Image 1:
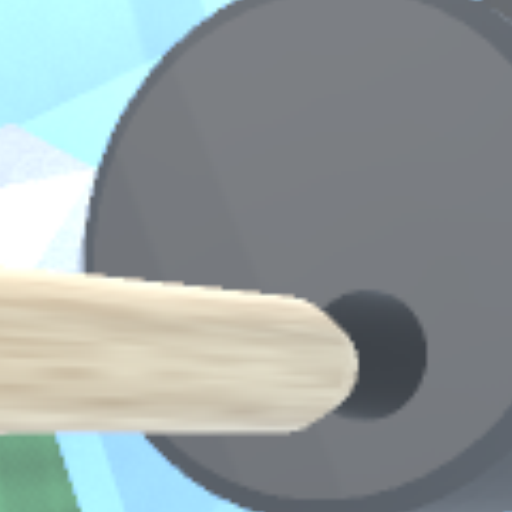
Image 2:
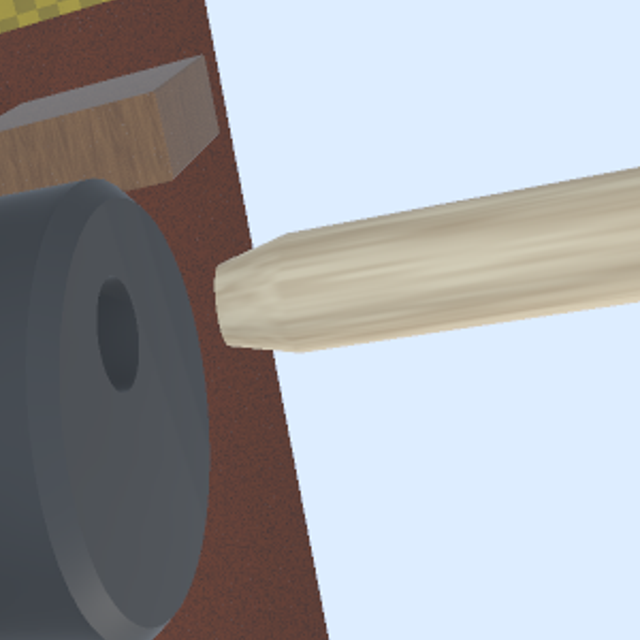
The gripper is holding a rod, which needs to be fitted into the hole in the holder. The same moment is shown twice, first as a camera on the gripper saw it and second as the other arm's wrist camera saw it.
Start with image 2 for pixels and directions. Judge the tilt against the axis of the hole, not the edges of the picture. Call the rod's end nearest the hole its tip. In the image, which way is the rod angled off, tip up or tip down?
Tip down

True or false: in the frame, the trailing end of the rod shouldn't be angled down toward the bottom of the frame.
False

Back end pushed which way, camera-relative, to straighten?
Toward the camera.

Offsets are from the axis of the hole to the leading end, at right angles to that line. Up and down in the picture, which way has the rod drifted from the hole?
Up

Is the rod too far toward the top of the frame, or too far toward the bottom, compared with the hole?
Too far toward the top

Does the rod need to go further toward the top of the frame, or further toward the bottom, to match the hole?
Further toward the bottom
